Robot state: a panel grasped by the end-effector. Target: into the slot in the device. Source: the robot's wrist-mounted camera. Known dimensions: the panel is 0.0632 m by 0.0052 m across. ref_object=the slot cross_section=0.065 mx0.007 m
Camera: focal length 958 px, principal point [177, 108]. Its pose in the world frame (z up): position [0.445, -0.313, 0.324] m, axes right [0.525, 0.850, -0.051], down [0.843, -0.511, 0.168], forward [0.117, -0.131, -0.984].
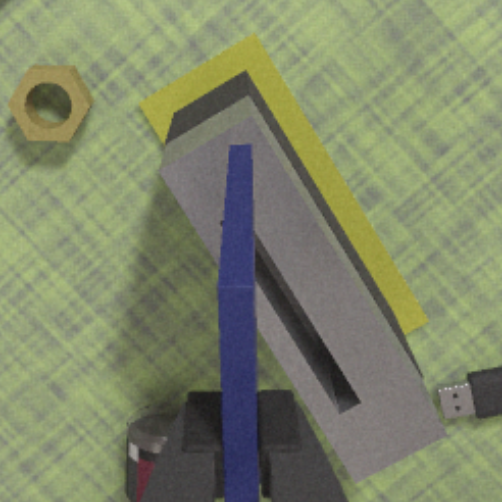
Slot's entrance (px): [291, 313]
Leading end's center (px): [244, 271]
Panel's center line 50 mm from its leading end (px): [242, 371]
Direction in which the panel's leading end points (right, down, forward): [0.07, -0.21, 0.97]
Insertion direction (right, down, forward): [0.05, -0.17, 0.98]
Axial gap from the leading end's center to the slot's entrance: 0.0312 m
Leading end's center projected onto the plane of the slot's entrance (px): [242, 232]
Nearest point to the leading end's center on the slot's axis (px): [299, 362]
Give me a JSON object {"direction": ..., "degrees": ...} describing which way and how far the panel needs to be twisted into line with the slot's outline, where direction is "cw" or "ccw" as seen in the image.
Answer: {"direction": "ccw", "degrees": 29}
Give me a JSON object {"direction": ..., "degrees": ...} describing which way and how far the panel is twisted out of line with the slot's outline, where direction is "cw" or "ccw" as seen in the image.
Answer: {"direction": "cw", "degrees": 29}
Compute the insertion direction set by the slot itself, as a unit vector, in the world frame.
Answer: [0.00, 0.00, -1.00]
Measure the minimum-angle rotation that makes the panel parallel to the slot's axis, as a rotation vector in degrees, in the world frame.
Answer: [-3, -2, 0]
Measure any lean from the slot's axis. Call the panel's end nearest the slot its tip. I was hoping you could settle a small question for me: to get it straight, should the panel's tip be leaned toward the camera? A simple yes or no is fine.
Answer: No
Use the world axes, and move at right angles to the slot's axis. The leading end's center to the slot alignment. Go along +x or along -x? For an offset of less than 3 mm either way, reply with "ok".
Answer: +x
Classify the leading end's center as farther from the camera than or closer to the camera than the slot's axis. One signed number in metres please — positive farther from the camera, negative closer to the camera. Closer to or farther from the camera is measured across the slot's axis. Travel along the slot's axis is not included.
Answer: -0.0245
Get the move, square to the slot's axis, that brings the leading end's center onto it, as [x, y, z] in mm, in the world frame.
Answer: [26.7, -0.4, 0.0]
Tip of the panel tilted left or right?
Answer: Right
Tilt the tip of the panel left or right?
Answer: Left
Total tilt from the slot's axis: 3 degrees
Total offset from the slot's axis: 0.0267 m
